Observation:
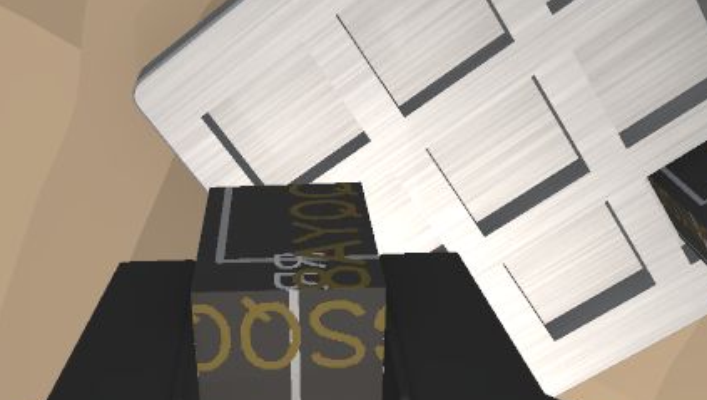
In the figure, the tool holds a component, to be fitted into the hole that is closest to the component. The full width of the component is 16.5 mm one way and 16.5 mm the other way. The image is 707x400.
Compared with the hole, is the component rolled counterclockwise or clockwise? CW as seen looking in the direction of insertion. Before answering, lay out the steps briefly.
Across its tip, its midline runs from (214, 255) to (359, 251)
Matched to the hole, that would run from (229, 292) to (347, 213)
So it's rolled about 34° clockwise
So: clockwise
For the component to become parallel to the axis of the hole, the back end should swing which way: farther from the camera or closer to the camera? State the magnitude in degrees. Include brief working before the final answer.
If it were straight, the component would be seen about 25° from end-on
It's seen about 24° from end-on
Its back end leans 25 - 24 = 1° closer to the camera, so its tip points farther from the camera
So: farther, 1°
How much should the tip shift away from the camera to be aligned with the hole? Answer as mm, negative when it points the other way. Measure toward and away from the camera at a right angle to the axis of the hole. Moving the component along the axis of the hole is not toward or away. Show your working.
Tip at (286, 253), hole at (286, 129)
Gap along the axis ≈ 47.5 mm
Pushed straight in, it lands at (277, 125)
Its miss has a component of 4.8 px closer to the camera
Scale that way ≈ 6.15 px/mm
Offset = 4.8 / 6.15 = 0.8 mm
So: 0.8
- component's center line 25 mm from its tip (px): (289, 370)
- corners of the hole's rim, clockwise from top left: (200, 117), (301, 40), (371, 141), (273, 209)
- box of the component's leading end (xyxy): [209, 181, 361, 319]
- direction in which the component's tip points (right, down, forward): [0.04, -0.50, 0.86]
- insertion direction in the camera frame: [0.02, -0.51, 0.86]
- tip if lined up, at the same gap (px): (299, 258)
